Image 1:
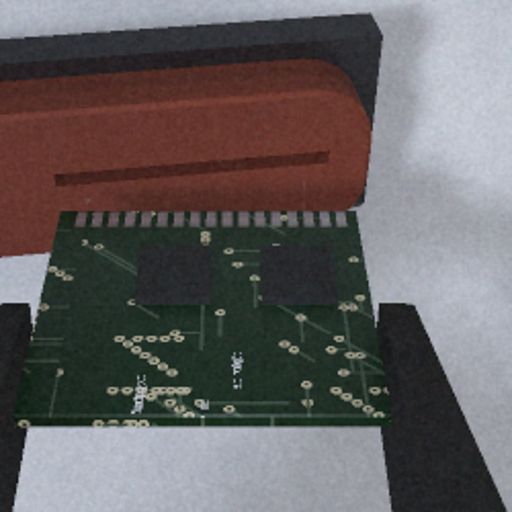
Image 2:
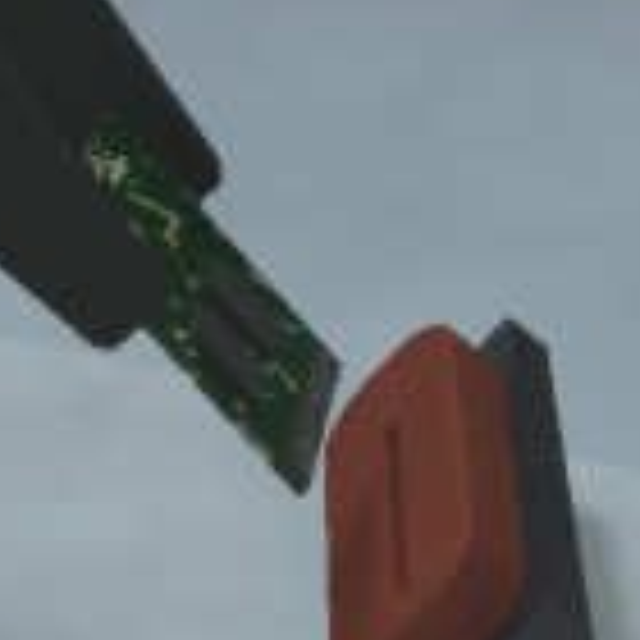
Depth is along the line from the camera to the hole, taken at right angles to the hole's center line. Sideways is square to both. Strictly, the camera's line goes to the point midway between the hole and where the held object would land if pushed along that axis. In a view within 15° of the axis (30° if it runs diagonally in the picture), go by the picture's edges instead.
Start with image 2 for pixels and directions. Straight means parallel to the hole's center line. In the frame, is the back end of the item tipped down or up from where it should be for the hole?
up
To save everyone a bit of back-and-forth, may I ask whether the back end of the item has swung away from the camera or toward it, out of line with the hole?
Away
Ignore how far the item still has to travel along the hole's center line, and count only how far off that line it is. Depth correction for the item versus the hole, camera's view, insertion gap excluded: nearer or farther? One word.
farther
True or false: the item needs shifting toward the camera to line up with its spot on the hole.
False
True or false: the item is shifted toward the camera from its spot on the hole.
True
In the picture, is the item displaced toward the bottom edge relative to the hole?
No
